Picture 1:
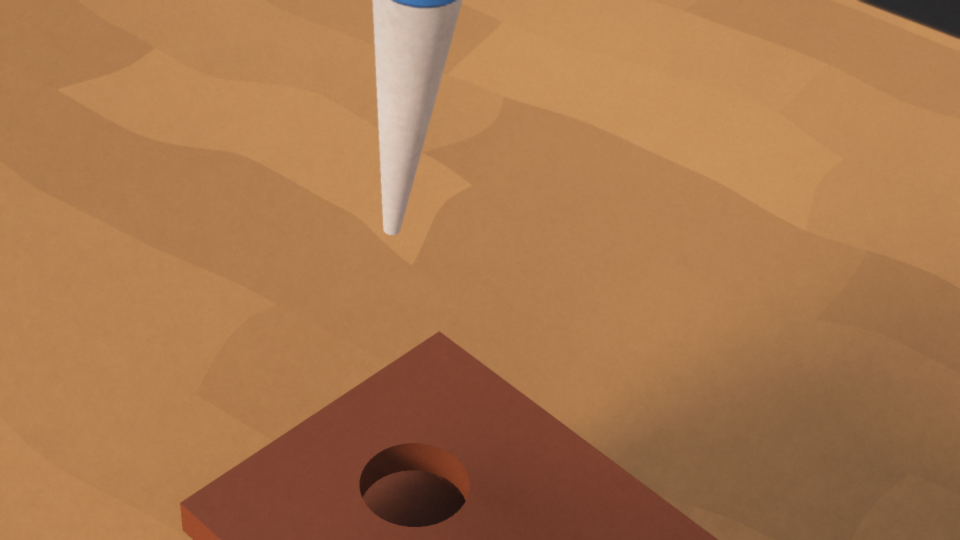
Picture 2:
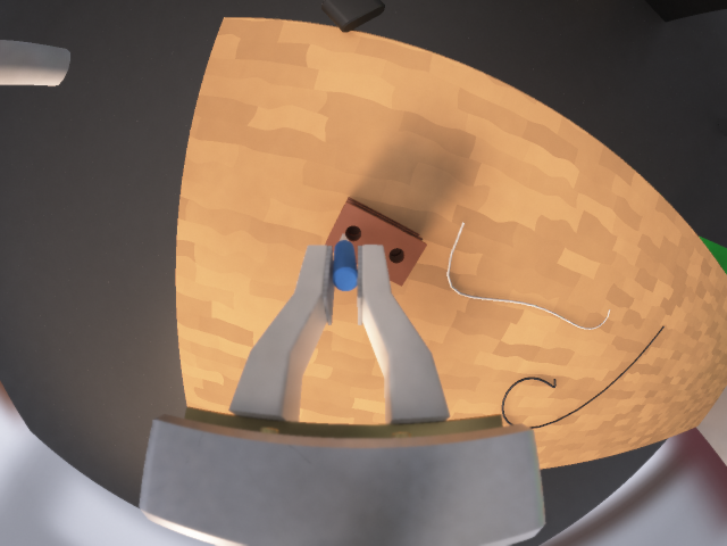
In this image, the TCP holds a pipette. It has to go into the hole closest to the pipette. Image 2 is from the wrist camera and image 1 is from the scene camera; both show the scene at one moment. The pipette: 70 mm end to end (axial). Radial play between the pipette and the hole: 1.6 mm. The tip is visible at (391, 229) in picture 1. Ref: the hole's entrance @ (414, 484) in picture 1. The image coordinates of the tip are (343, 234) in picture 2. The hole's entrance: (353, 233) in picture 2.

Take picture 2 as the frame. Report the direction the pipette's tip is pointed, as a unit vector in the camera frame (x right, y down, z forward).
[-0.08, -0.37, 0.93]
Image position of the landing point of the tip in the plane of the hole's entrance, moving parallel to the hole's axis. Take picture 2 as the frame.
(346, 224)
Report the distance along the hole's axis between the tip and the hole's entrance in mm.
28.7 mm
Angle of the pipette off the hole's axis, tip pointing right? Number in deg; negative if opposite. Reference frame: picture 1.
-4
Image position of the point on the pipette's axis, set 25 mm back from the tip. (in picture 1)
(414, 22)
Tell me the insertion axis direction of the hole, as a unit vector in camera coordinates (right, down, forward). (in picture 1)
[-0.04, 0.73, 0.68]
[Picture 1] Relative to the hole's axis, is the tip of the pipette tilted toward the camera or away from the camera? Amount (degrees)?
away, 1°
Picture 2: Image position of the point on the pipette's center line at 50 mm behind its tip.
(344, 262)
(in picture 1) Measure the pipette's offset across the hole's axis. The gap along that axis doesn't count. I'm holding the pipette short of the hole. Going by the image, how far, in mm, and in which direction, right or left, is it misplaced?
2.8 mm, left
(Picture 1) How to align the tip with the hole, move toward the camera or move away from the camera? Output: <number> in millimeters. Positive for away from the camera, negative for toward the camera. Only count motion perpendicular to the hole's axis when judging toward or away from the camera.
-7.5
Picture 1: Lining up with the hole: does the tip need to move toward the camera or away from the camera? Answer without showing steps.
toward
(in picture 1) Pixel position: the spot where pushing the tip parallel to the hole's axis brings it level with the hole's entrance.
(388, 429)
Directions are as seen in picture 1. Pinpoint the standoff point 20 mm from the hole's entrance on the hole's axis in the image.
(418, 348)
